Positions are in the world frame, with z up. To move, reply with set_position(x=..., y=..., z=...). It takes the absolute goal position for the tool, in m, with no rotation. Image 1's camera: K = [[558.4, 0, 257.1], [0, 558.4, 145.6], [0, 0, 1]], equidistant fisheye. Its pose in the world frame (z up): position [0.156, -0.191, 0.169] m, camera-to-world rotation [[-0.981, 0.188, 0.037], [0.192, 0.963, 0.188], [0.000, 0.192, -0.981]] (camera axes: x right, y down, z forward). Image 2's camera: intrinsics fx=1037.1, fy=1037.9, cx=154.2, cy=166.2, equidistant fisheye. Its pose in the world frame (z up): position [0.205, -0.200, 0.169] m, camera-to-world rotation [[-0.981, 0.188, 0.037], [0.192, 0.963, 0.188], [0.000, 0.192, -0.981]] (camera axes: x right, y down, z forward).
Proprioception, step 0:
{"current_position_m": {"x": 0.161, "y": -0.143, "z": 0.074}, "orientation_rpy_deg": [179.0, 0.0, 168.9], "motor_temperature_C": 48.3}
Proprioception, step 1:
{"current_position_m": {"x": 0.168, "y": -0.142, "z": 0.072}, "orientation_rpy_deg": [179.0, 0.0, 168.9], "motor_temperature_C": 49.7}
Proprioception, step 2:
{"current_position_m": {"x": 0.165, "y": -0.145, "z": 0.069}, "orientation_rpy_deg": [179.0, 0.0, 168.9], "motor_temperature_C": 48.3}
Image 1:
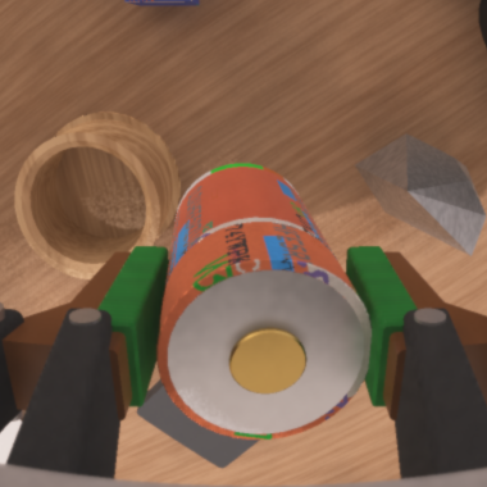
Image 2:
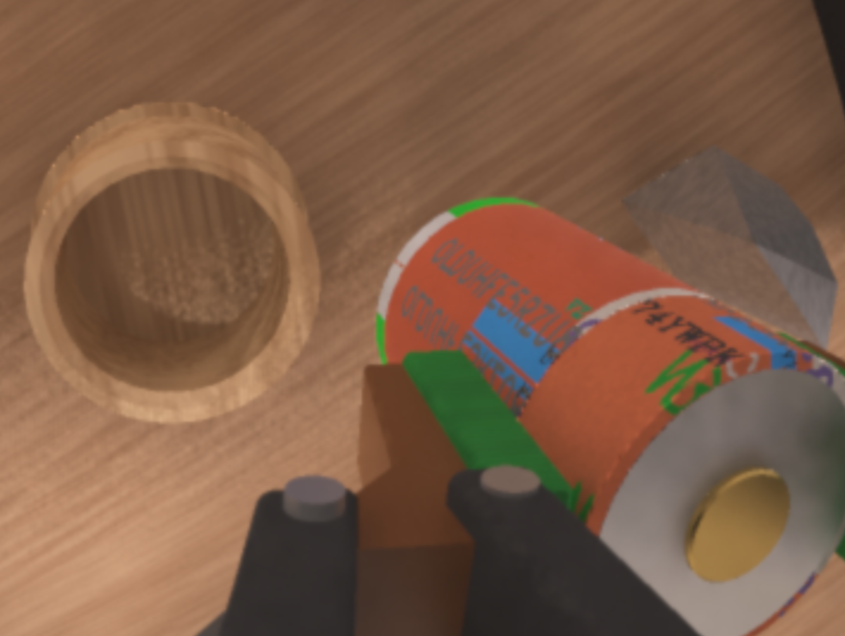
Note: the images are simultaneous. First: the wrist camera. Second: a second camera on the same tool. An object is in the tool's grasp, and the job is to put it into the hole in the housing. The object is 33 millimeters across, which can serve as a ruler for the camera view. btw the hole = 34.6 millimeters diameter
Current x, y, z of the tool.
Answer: {"x": 0.165, "y": -0.145, "z": 0.069}

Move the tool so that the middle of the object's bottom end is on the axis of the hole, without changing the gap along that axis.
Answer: set_position(x=0.208, y=-0.154, z=0.069)

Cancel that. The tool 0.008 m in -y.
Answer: set_position(x=0.165, y=-0.153, z=0.069)
